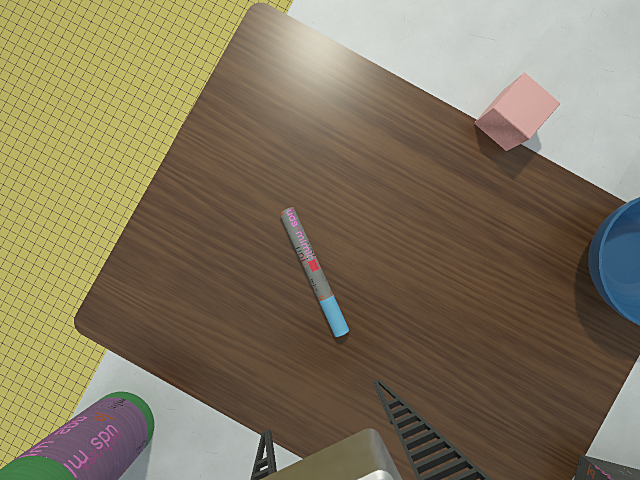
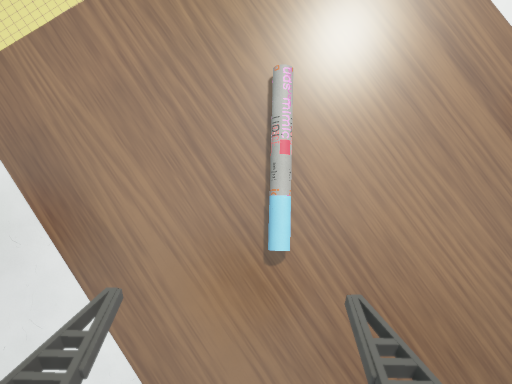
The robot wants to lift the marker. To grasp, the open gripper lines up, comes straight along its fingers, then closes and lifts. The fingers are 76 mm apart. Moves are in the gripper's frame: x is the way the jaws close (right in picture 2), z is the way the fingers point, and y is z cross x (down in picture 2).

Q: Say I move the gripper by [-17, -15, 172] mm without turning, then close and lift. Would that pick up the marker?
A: No.

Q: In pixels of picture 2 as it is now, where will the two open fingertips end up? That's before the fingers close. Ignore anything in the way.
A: [174, 108] and [274, 113]
